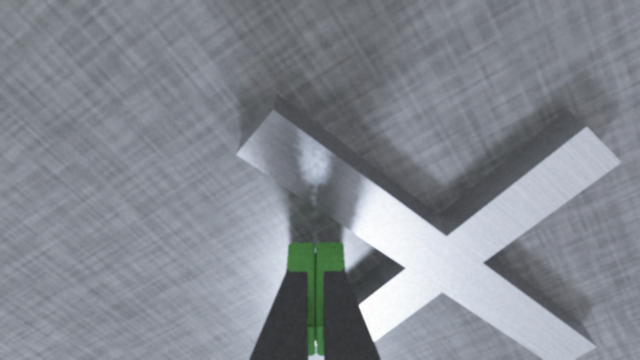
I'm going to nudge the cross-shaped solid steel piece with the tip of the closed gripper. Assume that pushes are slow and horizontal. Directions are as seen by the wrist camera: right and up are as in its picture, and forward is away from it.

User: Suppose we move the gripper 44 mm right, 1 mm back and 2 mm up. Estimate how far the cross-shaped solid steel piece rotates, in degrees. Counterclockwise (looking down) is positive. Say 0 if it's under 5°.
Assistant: 0
